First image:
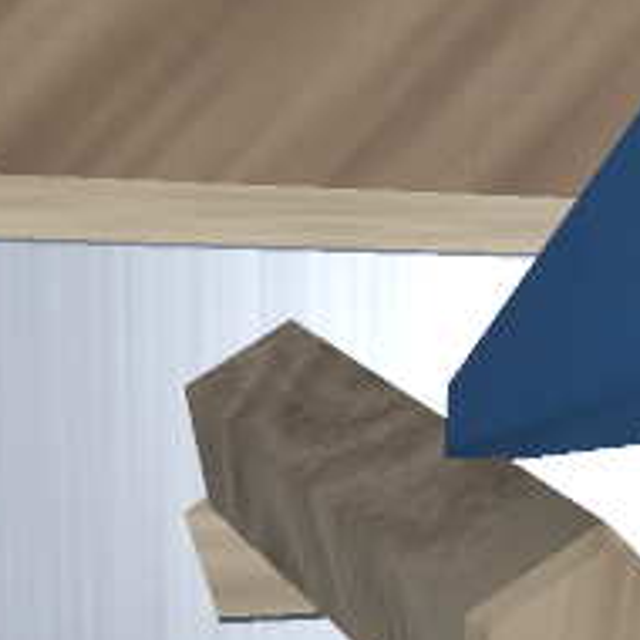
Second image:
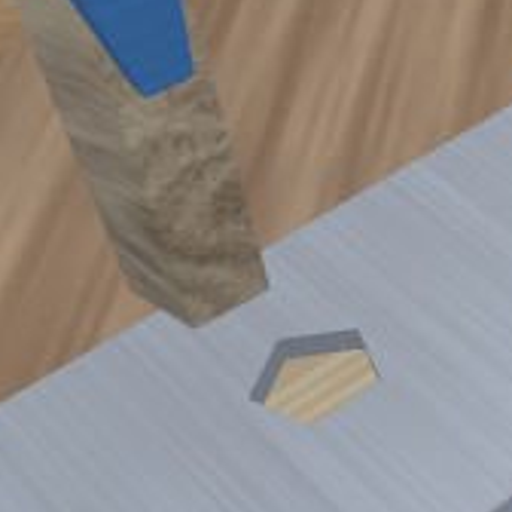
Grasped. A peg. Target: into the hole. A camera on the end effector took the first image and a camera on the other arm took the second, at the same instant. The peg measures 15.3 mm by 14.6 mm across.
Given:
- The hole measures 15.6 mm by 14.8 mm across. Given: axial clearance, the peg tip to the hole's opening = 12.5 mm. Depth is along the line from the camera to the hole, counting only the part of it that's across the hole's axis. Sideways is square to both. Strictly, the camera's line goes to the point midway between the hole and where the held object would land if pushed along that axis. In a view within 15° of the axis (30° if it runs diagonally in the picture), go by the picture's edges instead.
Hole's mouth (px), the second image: (315, 373)
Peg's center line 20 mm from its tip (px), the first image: (370, 496)

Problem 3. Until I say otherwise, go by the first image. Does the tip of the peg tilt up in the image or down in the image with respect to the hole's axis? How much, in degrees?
11 deg up
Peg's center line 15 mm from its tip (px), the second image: (177, 195)
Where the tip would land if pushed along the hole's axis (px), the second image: (236, 348)
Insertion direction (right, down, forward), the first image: [-0.43, -0.19, 0.88]
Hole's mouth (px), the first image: (275, 541)
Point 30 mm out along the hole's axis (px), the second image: (243, 189)

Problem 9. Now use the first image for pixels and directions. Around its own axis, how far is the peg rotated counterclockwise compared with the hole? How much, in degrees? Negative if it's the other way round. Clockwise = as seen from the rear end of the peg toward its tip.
-3
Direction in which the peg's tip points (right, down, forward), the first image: [-0.42, -0.38, 0.82]
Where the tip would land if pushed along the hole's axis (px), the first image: (223, 412)
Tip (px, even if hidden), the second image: (205, 277)

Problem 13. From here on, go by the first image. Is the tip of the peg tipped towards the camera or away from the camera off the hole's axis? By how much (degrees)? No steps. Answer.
3 deg towards

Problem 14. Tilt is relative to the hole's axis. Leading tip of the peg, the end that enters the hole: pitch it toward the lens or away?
Away

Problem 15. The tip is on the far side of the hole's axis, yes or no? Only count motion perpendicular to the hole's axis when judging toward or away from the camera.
No

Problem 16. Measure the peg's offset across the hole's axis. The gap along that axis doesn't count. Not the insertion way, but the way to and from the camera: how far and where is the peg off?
6.9 mm too close to the camera
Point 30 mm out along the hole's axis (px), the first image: (416, 587)
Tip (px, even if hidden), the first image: (274, 421)

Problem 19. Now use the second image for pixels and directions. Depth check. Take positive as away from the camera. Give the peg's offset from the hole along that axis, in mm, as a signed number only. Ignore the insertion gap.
+8.8

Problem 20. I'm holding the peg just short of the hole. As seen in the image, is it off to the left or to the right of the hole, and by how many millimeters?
To the left, 7.3 mm

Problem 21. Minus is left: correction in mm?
7.3 mm
